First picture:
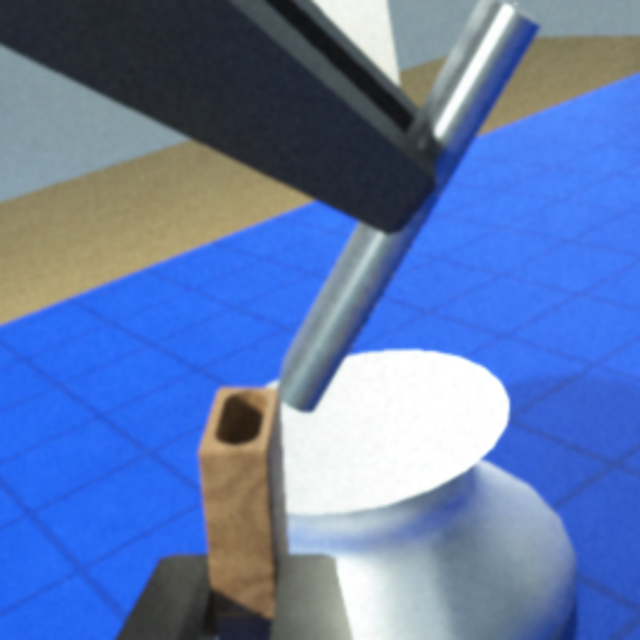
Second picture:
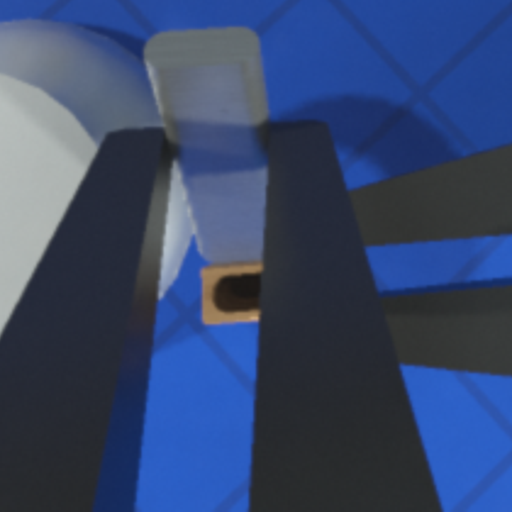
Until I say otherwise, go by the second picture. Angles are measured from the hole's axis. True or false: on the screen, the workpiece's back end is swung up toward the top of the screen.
True
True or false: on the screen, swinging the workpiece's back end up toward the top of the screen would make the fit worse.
True
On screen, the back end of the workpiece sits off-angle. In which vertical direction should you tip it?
Down
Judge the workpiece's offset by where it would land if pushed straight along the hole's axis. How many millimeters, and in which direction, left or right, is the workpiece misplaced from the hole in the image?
1.6 mm, left
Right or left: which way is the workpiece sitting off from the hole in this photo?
left
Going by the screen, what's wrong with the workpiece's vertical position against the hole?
It's high
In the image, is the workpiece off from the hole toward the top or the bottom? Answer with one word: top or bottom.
top
